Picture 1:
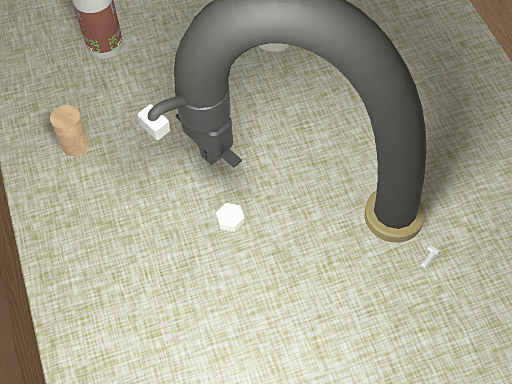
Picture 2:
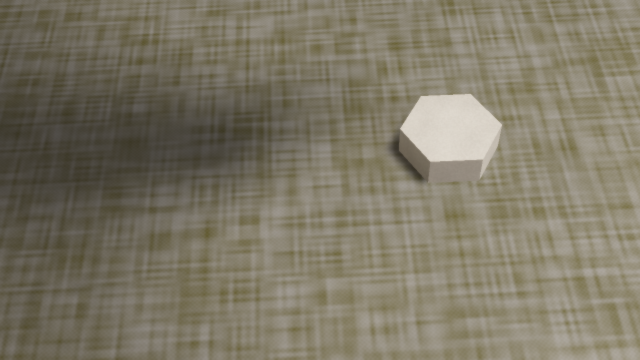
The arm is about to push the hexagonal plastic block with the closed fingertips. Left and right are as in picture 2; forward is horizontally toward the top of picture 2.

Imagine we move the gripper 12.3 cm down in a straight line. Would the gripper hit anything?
No
